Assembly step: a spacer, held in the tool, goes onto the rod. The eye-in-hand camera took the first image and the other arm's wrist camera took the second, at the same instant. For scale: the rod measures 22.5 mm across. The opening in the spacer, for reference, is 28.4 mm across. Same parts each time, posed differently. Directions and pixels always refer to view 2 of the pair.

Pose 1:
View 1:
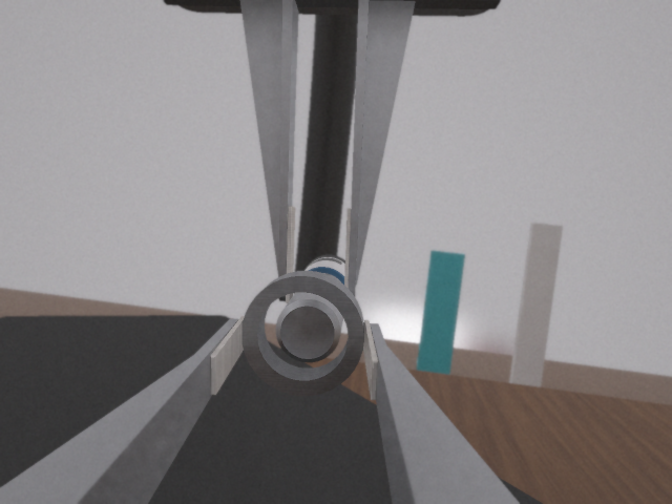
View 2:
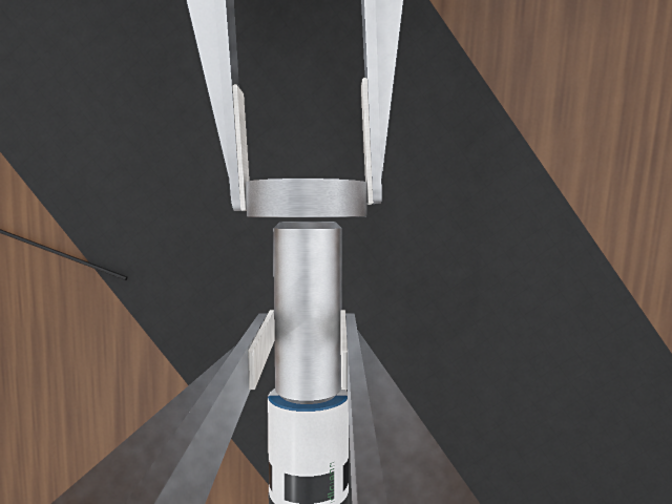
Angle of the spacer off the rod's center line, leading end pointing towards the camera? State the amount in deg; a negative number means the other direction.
0
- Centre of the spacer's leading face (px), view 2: (307, 216)
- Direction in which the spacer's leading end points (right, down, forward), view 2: [0.00, 1.00, 0.09]

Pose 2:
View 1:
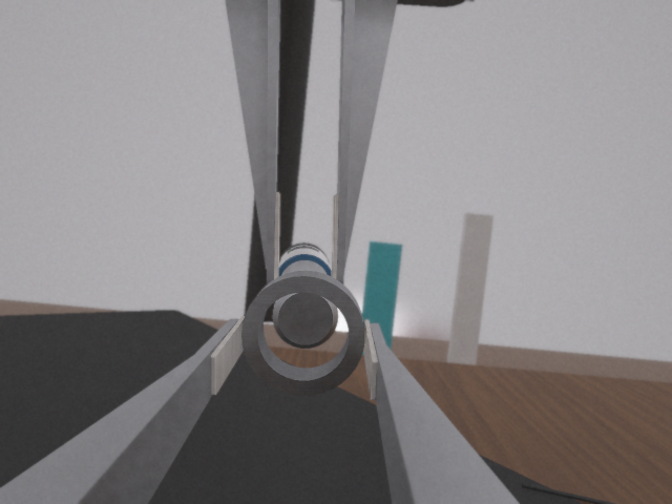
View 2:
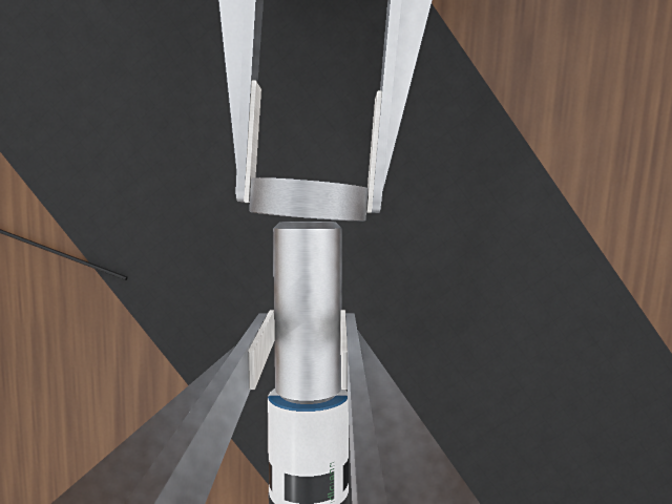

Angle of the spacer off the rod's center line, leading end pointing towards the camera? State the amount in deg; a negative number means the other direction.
-1
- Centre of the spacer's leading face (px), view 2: (307, 216)
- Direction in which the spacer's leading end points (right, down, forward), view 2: [-0.08, 0.99, 0.09]

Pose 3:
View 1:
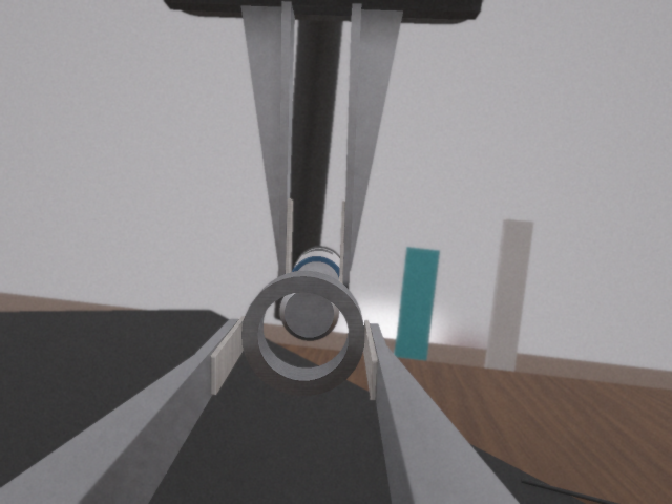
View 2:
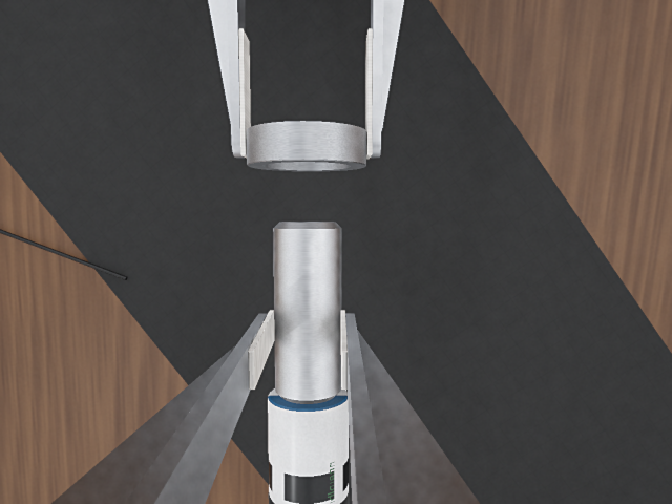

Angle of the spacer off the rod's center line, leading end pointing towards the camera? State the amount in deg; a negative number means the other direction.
0
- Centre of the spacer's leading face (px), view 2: (307, 166)
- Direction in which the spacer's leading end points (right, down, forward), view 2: [0.00, 1.00, 0.09]

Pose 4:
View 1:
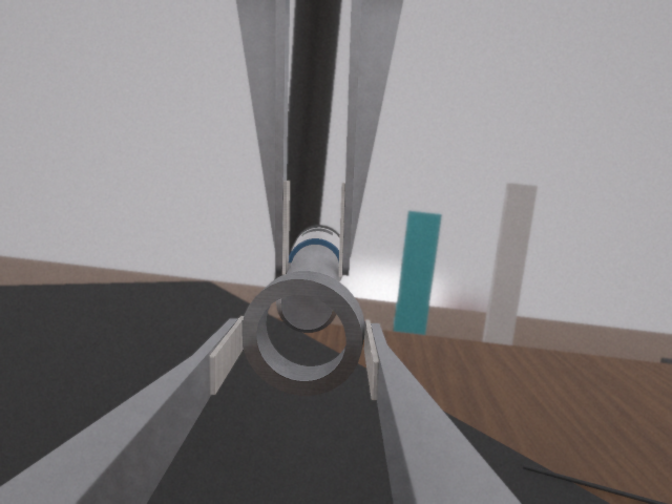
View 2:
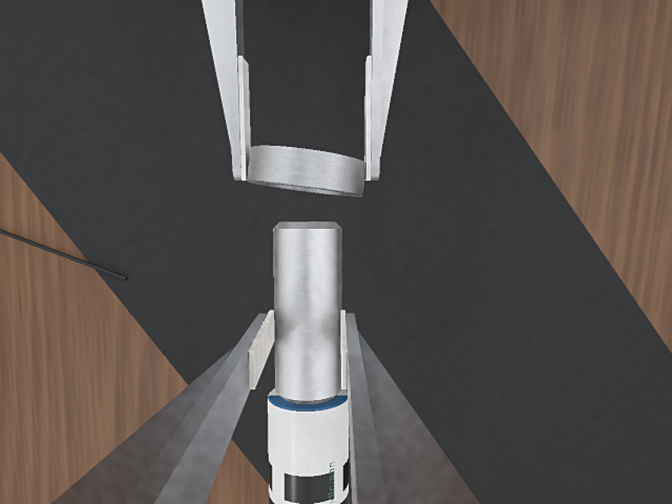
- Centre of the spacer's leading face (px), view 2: (305, 189)
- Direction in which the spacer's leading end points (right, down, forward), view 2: [-0.13, 0.99, 0.08]

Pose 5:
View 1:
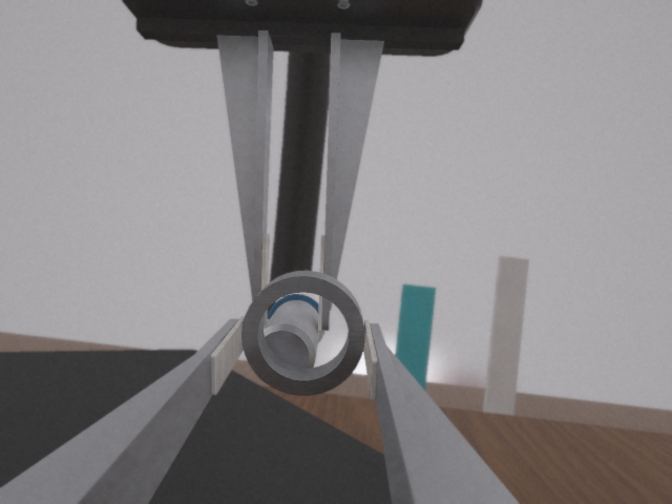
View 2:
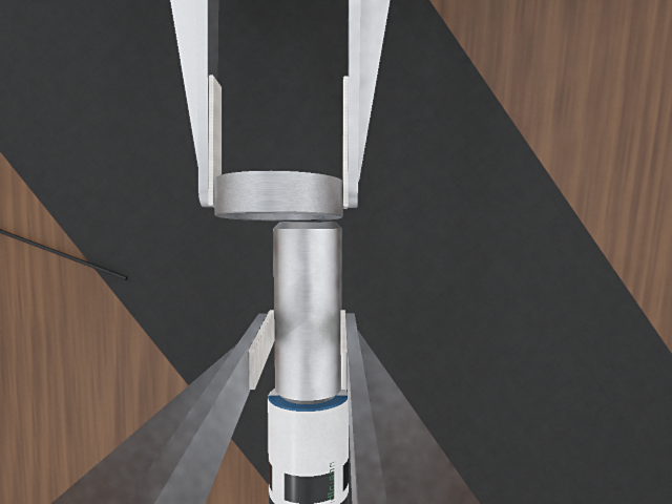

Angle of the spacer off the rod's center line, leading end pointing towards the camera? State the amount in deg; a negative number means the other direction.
+4
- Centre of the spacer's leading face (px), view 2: (279, 217)
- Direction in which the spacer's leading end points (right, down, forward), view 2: [0.00, 1.00, 0.01]
